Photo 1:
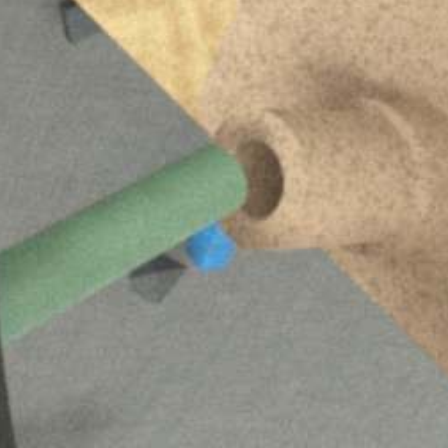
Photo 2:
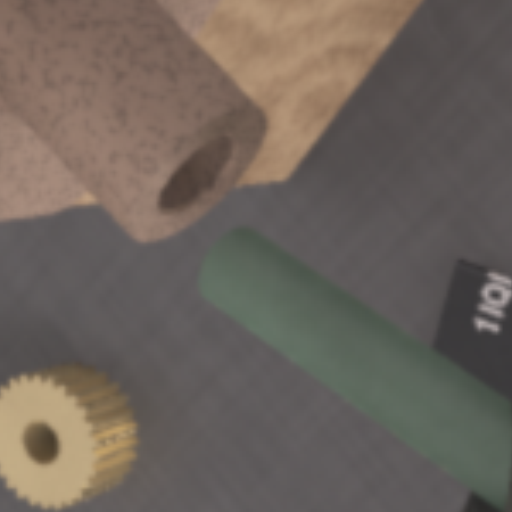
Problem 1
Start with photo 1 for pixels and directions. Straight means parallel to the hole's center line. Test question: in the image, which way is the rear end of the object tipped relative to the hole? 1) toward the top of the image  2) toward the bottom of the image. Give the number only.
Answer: 2
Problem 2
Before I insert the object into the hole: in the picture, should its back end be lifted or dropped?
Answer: Lifted
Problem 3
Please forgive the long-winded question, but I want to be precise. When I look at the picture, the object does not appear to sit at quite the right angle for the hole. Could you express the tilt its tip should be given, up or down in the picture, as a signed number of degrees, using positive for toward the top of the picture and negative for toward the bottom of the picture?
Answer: -21°
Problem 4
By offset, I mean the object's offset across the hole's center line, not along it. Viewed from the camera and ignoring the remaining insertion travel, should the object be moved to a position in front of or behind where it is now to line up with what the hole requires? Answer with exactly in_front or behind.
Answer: behind
